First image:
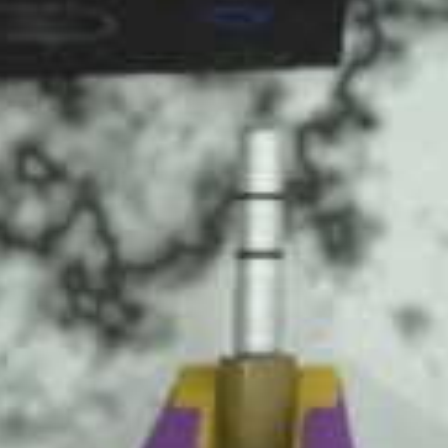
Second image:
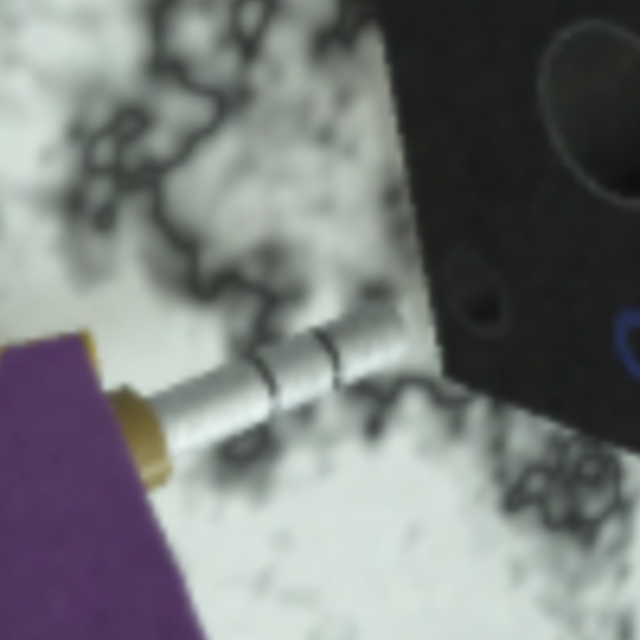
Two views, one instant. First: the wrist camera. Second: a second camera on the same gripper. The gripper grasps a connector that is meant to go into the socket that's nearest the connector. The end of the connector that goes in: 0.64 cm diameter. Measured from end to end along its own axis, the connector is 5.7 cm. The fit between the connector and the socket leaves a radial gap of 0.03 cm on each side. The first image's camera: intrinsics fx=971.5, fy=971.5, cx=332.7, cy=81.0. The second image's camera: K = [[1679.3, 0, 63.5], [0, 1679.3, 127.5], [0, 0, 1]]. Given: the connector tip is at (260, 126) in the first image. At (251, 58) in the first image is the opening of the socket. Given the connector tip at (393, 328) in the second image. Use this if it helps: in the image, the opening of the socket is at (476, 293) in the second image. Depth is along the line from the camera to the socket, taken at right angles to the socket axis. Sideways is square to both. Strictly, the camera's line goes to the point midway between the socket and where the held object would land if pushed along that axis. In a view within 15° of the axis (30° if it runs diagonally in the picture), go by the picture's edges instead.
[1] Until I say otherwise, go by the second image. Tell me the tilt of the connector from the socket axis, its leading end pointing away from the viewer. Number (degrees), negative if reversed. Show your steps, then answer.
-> Leading end at (393, 328)
30 mm back along its center line: (141, 436)
If it were straight, that would be at (144, 447)
The difference has a component of 2.1 px toward the viewer
At about 4.14 px/mm, that's 2.1 / 4.14 = 0.5 mm
Its back end leans asin(0.5 / 30) = 1° that way, so its leading end points away from the viewer
Final answer: +1
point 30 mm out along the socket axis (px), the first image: (256, 287)
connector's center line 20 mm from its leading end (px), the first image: (258, 278)
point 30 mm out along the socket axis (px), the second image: (234, 408)
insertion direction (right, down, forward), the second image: [0.85, -0.32, 0.41]
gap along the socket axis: 8.9 mm
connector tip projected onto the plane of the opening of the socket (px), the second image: (461, 296)
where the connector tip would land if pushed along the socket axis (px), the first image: (259, 62)
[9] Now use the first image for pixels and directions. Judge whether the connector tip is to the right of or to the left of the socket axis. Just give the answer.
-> right
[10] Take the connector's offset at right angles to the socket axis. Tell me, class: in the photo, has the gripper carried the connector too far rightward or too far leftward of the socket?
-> It has carried it too far rightward.
